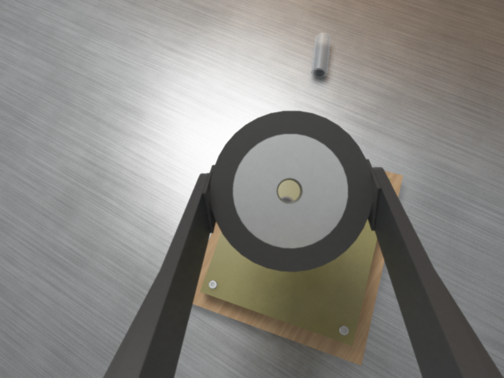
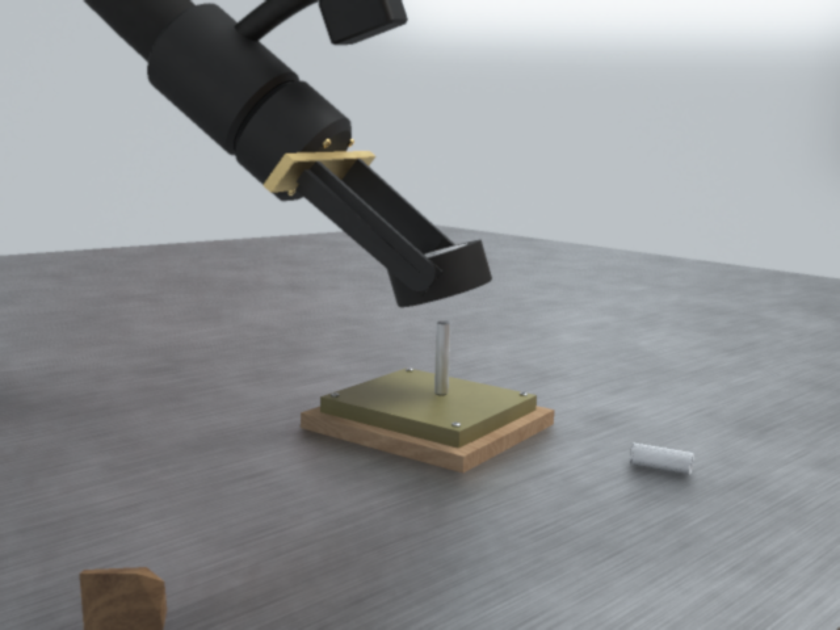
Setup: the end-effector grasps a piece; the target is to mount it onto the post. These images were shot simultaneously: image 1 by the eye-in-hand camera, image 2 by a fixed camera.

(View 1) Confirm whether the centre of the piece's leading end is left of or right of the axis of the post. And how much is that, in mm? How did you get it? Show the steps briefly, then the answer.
Leading end at (288, 190), post at (285, 204)
Gap along the axis ≈ 15.4 mm
Pushed straight on, it lands at (289, 202)
Its miss has a component of 3.6 px right
Scale that way ≈ 2.37 px/mm
Offset = 3.6 / 2.37 = 1.5 mm
So: 1.5 mm right
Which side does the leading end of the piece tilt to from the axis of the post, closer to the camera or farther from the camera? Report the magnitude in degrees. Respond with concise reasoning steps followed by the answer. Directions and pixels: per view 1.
Leading end at (288, 190)
20 mm back along its center line: (289, 191)
If it were straight, that would be at (288, 171)
The difference has a component of 18.2 px closer to the camera
At about 2.86 px/mm, that's 18.2 / 2.86 = 6.4 mm
Its tail end leans asin(6.4 / 20) = 19° that way, so its leading end points farther from the camera
So: 19 degrees farther
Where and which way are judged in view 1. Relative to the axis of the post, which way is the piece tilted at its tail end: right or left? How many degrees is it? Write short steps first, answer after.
Leading end at (288, 190)
20 mm back along its center line: (289, 191)
If it were straight, that would be at (288, 171)
The difference has a component of 0.2 px right
At about 3.06 px/mm, that's 0.2 / 3.06 = 0.1 mm
Its tail end leans asin(0.1 / 20) = 0° that way
So: 0 degrees
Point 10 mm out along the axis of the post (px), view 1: (285, 196)
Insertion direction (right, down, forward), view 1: [0.11, 0.32, 0.94]
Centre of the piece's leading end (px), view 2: (445, 293)
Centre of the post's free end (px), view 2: (443, 321)
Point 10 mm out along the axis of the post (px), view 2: (444, 302)
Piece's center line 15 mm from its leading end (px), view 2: (437, 266)
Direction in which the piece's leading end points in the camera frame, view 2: [0.28, 0.95, 0.11]
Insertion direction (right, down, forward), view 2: [-0.03, 0.98, 0.20]
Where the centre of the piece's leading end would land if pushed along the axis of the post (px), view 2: (444, 321)
